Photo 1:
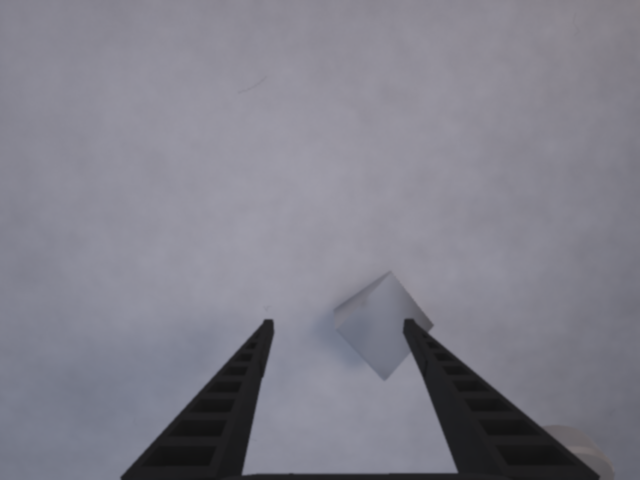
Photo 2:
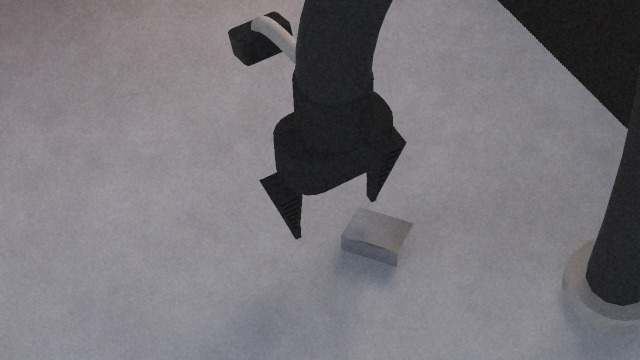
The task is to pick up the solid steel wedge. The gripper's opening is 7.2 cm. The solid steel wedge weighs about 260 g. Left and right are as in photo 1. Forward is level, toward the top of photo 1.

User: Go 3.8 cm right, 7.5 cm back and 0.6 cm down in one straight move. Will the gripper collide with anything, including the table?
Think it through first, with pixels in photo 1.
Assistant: Path of the gripper's tip: [338, 325] to [391, 414]
Height above the table: 3.7 cm to 3.0 cm
Nothing is in the way.
Answer: No.
